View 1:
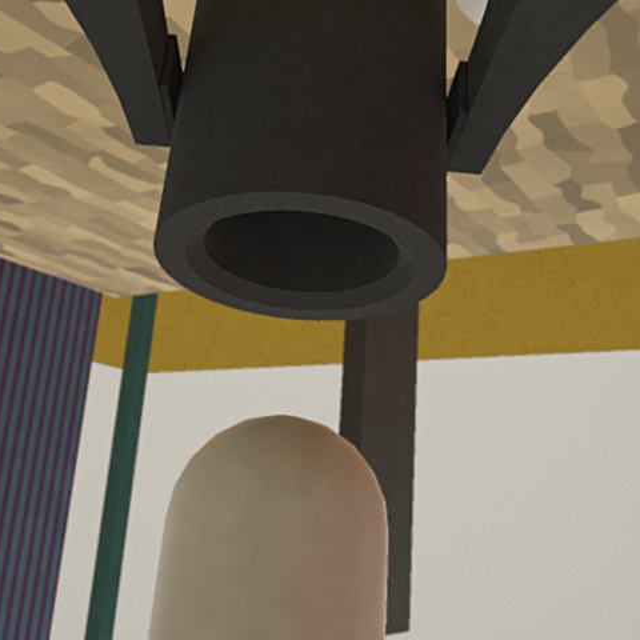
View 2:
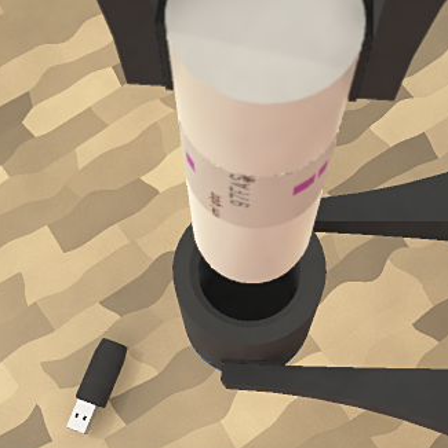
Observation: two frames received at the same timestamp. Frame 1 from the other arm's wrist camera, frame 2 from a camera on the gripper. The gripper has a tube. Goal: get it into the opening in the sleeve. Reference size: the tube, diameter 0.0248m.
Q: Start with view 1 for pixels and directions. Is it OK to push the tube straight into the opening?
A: Yes. It's lined up and straight, so guide it straight in.
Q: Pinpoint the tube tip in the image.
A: (286, 420)
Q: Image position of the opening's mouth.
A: (299, 266)
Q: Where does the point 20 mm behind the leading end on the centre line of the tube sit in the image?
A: (270, 603)
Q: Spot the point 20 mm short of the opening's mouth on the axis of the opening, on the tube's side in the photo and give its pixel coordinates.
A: (286, 418)
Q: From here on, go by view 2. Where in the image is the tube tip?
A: (251, 242)
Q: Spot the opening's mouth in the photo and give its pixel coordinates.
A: (249, 268)
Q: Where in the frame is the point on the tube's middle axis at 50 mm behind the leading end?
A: (257, 147)
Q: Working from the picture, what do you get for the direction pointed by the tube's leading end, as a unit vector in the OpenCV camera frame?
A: [-0.05, 0.37, 0.93]
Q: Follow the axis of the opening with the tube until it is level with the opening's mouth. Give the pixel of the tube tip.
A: (250, 268)
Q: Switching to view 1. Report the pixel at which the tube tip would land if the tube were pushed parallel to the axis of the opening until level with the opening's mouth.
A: (299, 266)
